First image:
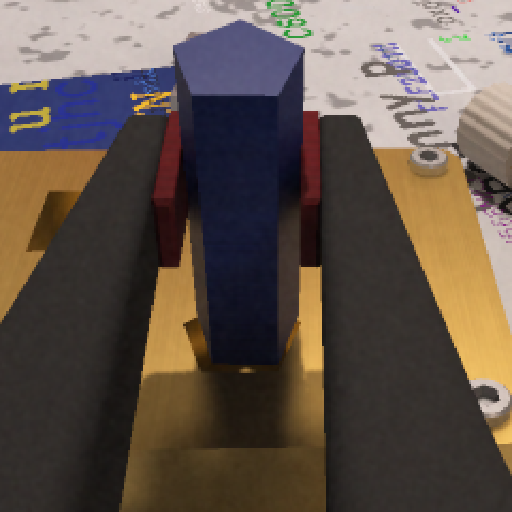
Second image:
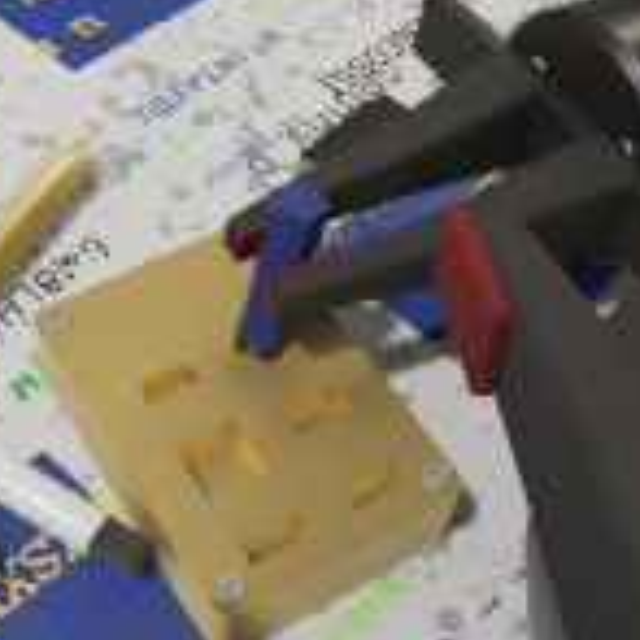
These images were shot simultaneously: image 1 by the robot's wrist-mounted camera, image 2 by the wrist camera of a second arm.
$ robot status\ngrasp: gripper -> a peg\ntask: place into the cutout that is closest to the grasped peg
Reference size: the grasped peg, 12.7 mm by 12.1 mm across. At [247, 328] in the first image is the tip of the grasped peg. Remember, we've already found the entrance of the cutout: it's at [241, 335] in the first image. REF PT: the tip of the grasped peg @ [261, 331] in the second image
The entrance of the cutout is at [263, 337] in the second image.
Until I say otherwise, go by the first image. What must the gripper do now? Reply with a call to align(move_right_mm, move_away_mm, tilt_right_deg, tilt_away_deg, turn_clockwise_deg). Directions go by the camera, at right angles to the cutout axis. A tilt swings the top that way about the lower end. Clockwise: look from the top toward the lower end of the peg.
align(-0.7, 0.0, 0, 11, -1)
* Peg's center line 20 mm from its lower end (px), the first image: [243, 214]
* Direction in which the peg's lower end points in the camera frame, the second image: [-0.13, 0.70, 0.70]
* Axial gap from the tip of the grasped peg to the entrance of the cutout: 1.2 mm
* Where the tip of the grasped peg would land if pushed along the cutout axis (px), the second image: [261, 334]
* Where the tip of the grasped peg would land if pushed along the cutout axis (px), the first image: [247, 335]
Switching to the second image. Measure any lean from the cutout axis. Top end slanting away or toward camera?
away
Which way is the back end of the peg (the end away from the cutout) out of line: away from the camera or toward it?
Away from the camera
